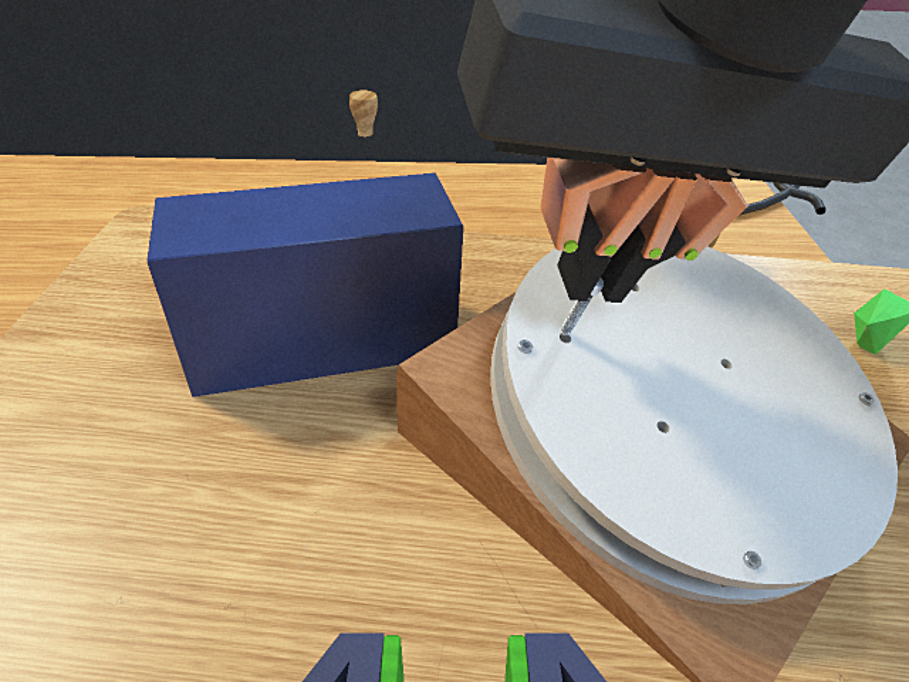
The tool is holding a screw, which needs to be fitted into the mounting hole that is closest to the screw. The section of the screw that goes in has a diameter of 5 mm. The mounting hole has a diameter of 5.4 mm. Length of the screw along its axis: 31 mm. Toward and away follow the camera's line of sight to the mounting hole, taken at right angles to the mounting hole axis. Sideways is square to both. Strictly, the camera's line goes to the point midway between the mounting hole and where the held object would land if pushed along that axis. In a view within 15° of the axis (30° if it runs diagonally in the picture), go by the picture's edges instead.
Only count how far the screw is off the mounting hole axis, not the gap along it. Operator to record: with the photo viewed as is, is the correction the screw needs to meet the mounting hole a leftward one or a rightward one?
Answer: Rightward

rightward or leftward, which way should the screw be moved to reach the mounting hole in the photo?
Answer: rightward

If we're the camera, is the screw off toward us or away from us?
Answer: away from us
